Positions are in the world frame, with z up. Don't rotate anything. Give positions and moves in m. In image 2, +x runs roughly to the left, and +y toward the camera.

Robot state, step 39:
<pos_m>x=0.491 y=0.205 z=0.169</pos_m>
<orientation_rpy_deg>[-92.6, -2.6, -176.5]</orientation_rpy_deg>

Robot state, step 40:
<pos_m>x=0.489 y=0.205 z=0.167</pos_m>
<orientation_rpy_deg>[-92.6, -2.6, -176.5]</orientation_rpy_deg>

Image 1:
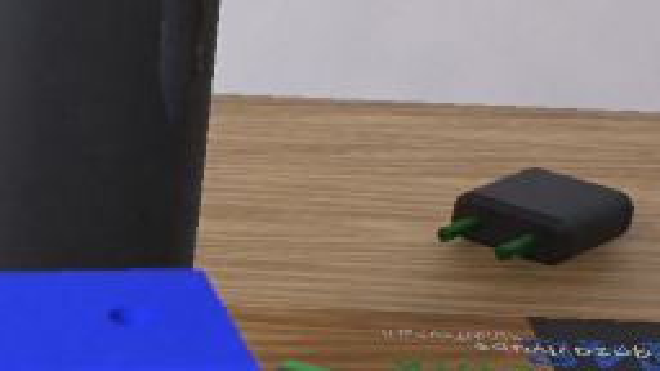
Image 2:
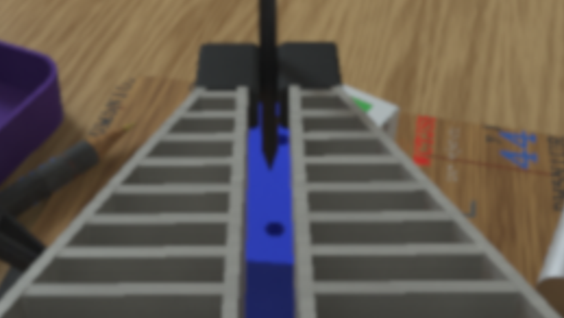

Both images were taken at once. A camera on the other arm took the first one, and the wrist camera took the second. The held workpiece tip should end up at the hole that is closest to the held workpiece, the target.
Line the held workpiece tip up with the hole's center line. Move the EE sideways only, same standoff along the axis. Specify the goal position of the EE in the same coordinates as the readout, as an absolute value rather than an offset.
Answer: x=0.488 y=0.203 z=0.167

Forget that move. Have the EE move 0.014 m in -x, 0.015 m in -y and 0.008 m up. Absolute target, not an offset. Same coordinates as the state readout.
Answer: x=0.475 y=0.190 z=0.175
